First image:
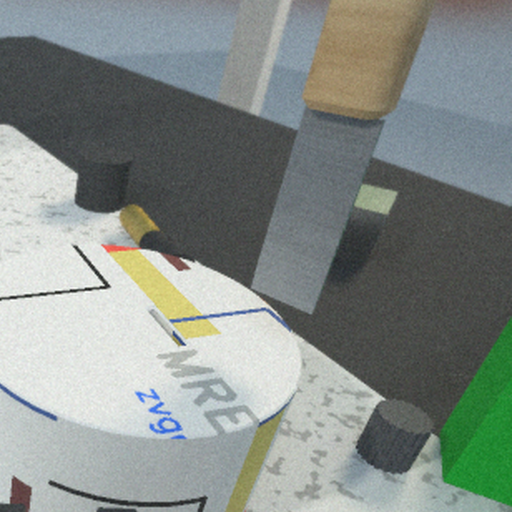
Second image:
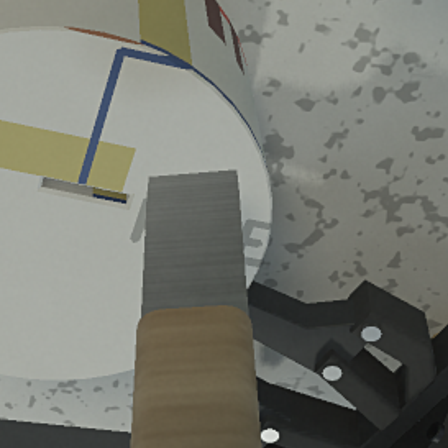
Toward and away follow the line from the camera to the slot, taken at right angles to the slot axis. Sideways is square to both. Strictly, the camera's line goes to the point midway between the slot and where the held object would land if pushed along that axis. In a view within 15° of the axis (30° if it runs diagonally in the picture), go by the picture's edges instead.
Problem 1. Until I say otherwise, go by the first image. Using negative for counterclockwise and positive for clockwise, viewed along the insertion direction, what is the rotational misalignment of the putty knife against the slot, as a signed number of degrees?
-21.7°
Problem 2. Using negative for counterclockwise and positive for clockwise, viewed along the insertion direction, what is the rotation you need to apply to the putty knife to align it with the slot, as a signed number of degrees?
+21.7°
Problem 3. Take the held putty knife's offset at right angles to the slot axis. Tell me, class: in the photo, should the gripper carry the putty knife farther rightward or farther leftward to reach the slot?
It should carry it farther leftward.
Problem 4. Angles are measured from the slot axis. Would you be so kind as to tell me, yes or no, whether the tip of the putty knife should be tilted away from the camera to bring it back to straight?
Yes
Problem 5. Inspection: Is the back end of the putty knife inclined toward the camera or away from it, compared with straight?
The back end is inclined 4.7° away from the camera.
